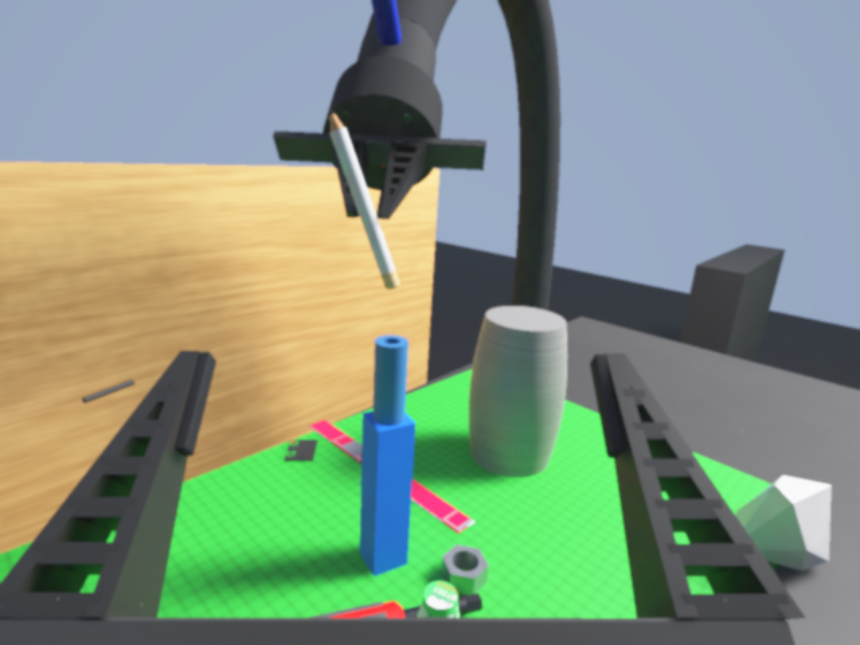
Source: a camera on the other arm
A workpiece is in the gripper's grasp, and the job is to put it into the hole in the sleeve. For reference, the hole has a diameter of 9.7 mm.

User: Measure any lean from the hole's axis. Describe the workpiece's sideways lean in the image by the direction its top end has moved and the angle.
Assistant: Left, 21°
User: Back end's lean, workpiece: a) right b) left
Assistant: b
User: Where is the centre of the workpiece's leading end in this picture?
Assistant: (393,287)
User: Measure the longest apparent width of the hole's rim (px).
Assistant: 17
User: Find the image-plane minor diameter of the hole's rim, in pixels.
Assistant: 6
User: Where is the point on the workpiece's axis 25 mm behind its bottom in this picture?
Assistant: (378,245)
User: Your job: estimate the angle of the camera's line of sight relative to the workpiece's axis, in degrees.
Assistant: 78
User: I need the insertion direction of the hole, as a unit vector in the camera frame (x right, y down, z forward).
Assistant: [-0.06, 0.95, 0.30]
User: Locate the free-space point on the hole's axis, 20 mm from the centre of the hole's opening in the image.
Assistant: (393,307)
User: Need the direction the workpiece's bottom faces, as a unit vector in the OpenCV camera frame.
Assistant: [0.31, 0.91, 0.28]
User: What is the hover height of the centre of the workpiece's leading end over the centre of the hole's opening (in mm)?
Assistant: 31.4
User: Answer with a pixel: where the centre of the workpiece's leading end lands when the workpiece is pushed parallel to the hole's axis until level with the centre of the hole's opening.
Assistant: (391,340)
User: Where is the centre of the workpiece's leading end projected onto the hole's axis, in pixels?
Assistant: (393,288)
